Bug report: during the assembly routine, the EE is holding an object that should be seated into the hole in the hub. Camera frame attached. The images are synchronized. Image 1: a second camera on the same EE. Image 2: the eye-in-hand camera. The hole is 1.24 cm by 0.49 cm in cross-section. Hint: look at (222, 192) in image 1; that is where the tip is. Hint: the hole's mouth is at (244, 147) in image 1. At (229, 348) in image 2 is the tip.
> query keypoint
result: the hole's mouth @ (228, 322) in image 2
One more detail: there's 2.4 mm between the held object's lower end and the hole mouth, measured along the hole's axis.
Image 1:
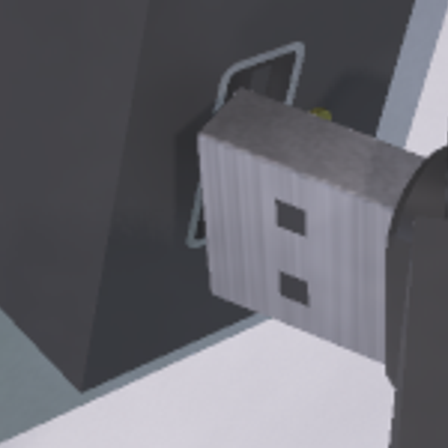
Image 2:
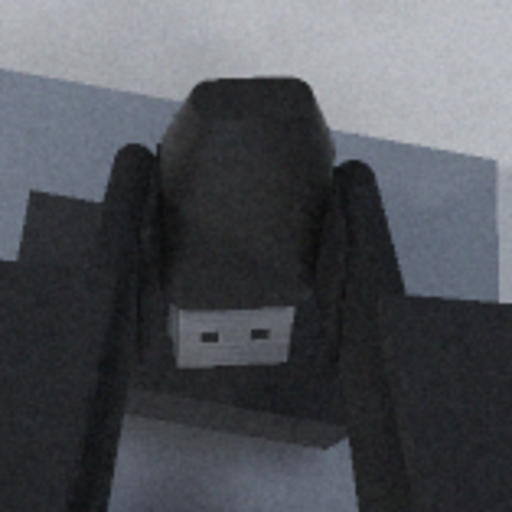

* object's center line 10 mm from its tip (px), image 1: (383, 255)
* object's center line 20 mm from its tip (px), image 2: (240, 231)
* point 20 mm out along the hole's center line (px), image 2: (271, 268)
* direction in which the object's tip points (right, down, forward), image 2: [0.02, 0.74, 0.67]
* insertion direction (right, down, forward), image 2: [-0.11, 0.47, 0.87]
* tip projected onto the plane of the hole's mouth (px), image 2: (224, 353)
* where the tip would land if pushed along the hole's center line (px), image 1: (195, 165)
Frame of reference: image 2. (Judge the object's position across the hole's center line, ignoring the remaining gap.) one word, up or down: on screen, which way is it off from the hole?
down
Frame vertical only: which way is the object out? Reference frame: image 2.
Toward the bottom
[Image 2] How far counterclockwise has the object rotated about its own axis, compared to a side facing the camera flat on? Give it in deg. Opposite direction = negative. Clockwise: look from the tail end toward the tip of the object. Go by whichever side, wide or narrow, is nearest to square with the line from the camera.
12
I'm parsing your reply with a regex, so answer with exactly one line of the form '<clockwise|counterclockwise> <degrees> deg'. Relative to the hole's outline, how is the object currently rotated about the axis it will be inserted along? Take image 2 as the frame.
counterclockwise 10 deg
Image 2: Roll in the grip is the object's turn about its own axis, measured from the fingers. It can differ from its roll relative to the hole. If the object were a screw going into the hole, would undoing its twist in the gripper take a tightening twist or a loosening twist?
It would take a tightening twist of 9 degrees.
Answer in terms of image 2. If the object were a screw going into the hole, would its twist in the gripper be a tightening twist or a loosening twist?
It would be a loosening twist of 9 degrees.
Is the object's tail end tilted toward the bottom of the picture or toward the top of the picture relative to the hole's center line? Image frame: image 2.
up
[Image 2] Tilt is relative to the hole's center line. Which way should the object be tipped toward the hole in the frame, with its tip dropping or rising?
rising
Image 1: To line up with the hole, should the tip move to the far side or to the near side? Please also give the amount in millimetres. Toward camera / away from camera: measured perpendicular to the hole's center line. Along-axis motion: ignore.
2.4 mm to the far side
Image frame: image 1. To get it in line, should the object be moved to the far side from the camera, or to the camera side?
To the far side from the camera, 2.4 mm.
